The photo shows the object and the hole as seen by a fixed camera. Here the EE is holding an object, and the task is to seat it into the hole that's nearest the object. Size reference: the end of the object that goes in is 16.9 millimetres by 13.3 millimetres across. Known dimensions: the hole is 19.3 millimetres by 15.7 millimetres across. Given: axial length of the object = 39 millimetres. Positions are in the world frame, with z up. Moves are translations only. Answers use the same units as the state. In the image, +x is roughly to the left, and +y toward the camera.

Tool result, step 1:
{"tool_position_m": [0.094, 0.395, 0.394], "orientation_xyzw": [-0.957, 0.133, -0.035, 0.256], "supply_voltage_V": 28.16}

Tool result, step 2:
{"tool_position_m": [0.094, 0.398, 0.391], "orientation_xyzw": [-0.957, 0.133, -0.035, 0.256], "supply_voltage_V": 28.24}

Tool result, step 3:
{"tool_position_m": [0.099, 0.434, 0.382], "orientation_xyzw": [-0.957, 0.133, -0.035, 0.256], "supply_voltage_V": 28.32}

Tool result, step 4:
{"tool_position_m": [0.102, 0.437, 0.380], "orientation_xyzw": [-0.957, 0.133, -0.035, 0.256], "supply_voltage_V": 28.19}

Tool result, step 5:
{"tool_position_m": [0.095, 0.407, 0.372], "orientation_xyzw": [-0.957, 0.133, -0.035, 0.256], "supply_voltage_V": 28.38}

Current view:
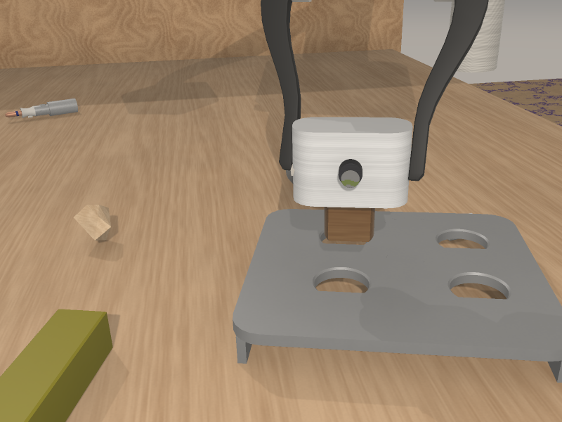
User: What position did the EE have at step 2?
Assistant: [0.094, 0.398, 0.391]

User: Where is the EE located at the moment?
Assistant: [0.095, 0.407, 0.372]

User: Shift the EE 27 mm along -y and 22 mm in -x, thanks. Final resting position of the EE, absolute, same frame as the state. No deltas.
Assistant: [0.073, 0.380, 0.372]
